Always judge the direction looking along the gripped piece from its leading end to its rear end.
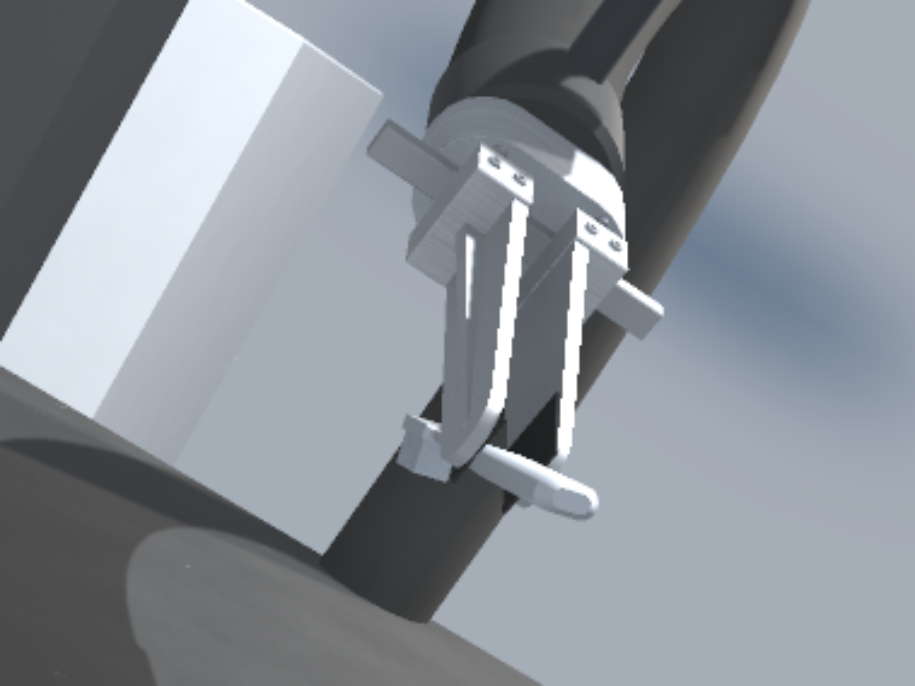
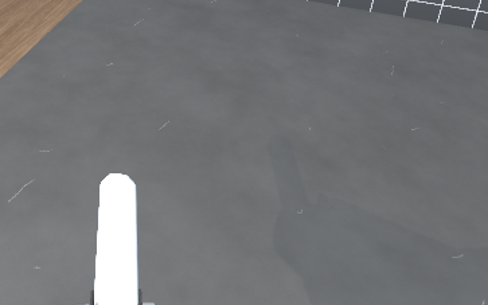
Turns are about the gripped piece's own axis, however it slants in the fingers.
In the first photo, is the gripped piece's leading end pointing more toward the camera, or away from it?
Toward
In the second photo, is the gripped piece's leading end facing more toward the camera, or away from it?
Away
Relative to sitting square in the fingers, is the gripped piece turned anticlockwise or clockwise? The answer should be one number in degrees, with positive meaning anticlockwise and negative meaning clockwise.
+14
